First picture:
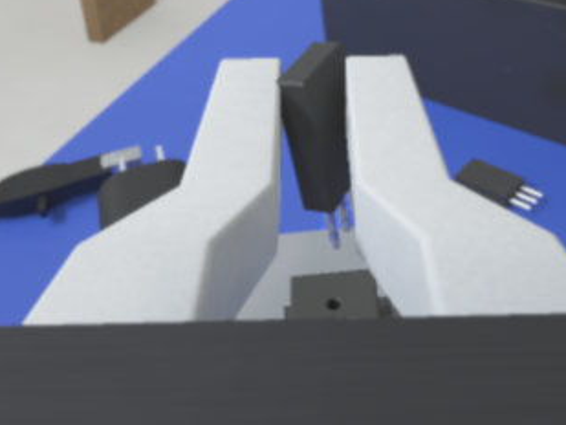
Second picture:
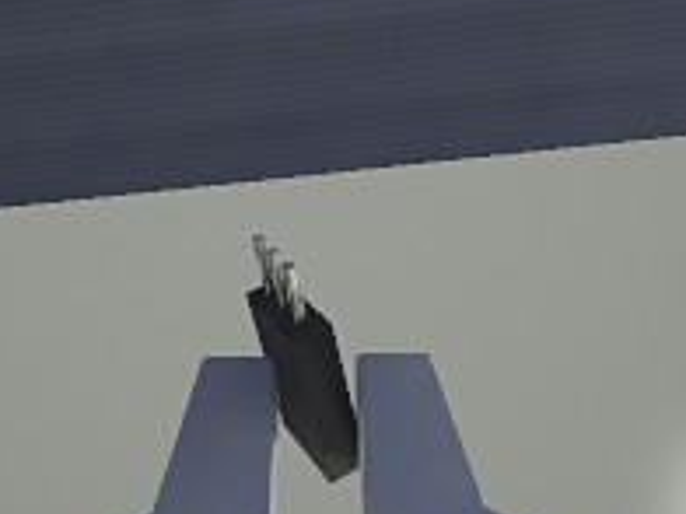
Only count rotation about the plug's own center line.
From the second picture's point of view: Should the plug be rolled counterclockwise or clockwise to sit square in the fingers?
Clockwise
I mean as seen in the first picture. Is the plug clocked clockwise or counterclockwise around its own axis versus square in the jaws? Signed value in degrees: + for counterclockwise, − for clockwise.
-27
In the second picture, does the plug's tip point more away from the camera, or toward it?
Toward
